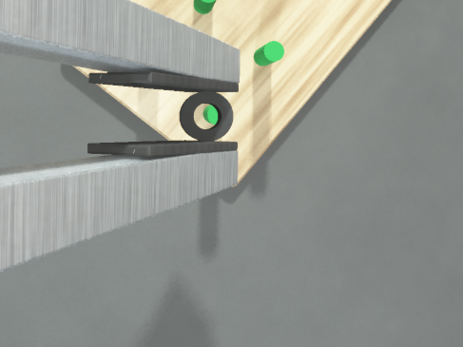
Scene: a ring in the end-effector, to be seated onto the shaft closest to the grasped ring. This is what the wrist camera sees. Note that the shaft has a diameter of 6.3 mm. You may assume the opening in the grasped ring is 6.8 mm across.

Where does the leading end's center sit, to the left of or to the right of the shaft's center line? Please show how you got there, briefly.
Leading end at (204, 116), shaft at (218, 115)
Gap along the axis ≈ 18.5 mm
Pushed straight on, it lands at (200, 115)
Its miss has a component of 17.9 px left
Scale that way ≈ 3.51 px/mm
Offset = 17.9 / 3.51 = 5.1 mm
So: left
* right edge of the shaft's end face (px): (229, 114)
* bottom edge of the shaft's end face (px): (218, 125)
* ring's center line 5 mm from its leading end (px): (207, 116)
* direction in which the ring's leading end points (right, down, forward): [-0.39, -0.01, 0.92]
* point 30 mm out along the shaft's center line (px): (229, 116)
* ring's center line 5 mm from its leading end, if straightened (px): (205, 116)
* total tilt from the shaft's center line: 3°
